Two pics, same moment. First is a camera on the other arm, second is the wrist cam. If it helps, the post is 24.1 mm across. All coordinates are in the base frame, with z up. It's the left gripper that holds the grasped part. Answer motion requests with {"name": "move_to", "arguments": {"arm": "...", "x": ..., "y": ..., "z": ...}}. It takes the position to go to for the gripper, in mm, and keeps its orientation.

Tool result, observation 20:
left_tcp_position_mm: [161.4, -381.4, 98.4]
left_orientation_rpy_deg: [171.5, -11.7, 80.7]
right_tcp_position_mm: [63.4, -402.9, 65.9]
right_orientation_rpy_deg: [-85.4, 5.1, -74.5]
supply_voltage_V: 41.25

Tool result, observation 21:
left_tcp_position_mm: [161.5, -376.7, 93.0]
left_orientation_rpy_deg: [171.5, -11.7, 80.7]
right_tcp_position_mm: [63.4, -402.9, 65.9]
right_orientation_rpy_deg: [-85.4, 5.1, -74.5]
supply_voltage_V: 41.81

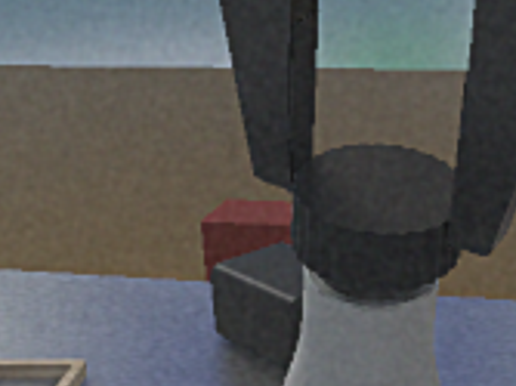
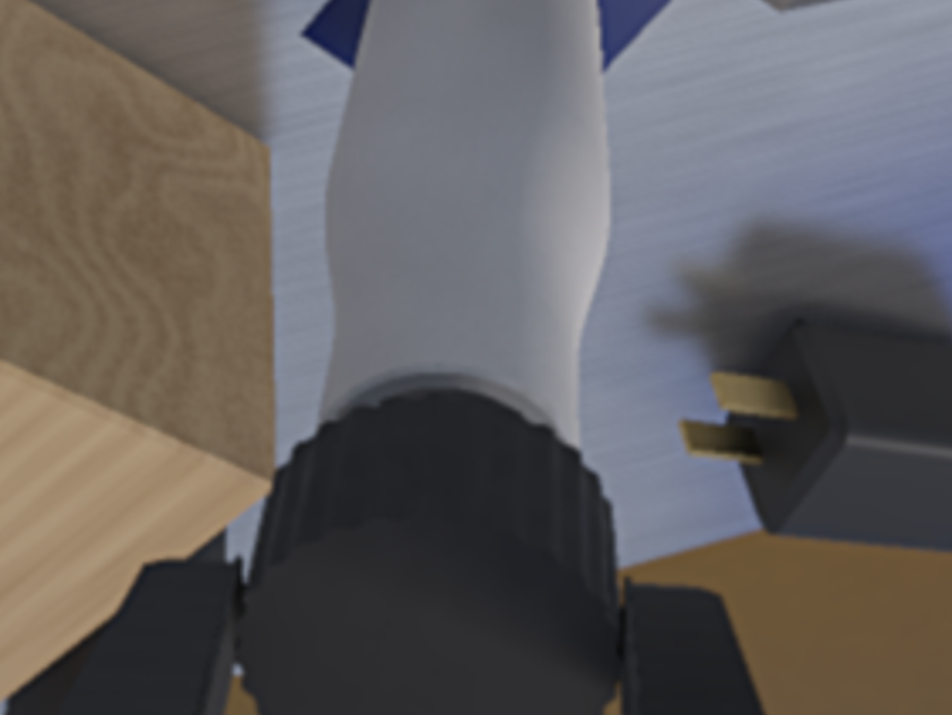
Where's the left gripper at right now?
[161.5, -376.7, 93.0]
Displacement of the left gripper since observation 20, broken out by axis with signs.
[0.1, 4.7, -5.4]
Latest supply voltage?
41.81 V
